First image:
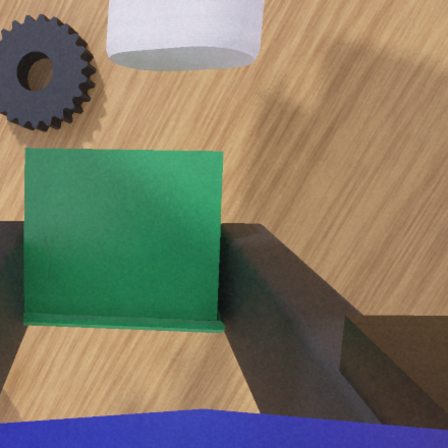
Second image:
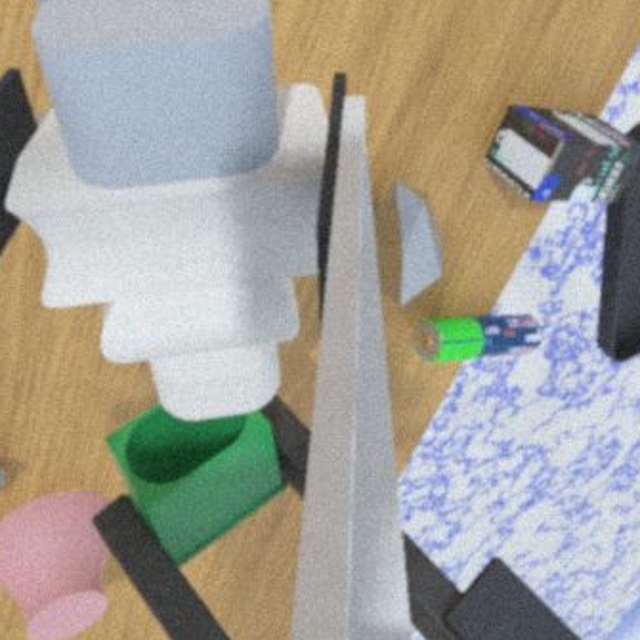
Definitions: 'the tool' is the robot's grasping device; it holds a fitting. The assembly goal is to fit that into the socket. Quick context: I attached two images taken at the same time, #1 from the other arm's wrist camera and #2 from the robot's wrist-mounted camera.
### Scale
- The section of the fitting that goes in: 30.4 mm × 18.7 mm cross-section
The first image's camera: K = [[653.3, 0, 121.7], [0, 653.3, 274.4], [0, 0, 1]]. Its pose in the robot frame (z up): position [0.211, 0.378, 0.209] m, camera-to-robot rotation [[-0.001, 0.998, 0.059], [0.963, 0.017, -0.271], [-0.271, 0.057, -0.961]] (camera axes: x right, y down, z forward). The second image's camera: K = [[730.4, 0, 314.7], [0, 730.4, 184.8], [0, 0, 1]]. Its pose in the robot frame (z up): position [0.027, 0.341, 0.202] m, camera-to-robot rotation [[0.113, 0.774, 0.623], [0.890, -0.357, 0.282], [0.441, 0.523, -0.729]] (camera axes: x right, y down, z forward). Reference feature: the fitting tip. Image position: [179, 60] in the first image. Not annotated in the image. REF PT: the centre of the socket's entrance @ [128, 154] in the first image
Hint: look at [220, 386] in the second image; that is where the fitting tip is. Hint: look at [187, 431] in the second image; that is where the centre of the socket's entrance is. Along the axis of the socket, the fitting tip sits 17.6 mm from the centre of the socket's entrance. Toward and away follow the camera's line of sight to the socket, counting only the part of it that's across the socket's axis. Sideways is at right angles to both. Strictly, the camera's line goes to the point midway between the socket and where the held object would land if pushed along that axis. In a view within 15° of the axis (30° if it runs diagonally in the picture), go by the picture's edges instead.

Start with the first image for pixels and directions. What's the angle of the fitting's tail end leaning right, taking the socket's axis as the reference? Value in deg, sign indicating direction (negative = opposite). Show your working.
Leading end at [179, 60]
10 mm back along its center line: [184, 5]
If it were straight, that would be at [181, 5]
The difference has a component of 2.5 px right
At about 5.3 px/mm, that's 2.5 / 5.3 = 0.5 mm
Its tail end leans asin(0.5 / 10) = 3° that way, so its leading end points left
=> 3

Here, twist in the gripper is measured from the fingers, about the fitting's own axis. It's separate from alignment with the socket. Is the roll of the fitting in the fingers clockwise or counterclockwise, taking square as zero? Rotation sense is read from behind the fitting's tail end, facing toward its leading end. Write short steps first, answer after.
Across its leading end, its midline runs from [118, 64] to [249, 55]
Square in the fingers, that would run from [128, 67] to [240, 51]
So it's rolled about 13° counterclockwise
=> Counterclockwise

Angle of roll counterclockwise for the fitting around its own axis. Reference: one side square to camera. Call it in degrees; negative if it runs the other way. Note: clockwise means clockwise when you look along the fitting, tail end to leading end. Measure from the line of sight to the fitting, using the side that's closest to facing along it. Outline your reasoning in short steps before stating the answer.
Across its leading end, its midline runs from [118, 64] to [249, 55]
Square to the camera, that would run from [105, 55] to [255, 64]
So it's rolled about 30° clockwise
=> -30

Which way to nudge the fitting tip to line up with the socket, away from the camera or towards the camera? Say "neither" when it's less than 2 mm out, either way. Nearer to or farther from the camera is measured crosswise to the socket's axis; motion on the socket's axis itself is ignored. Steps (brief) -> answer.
The first image: leading end at [179, 60], socket at [128, 154]
The second image: leading end at [220, 386], socket at [187, 431]
Let g be the gap along the axis, d the offset away from the first image's camera, and s the offset to the right in the first image
s ≈ 9.6 mm
In the first image it looks 18.0 mm out along the axis: 1.0 g - 0.08 d = 18.0
In the second image it looks 7.1 mm out along the axis: 0.56 g + 0.79 d + 0.24 s = 7.1
Solving: g = 17.5 mm, d = -6.3 mm
=> Away

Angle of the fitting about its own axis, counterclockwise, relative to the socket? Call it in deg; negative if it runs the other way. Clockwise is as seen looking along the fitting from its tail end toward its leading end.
-28

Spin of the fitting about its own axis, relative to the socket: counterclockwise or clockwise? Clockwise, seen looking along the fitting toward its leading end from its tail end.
Clockwise
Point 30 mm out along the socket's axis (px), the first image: [132, 2]
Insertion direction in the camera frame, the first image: [-0.02, 0.99, 0.10]
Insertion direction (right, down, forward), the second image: [0.07, 0.77, 0.64]
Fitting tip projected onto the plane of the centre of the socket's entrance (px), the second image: [230, 425]
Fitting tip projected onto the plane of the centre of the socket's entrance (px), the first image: [176, 153]
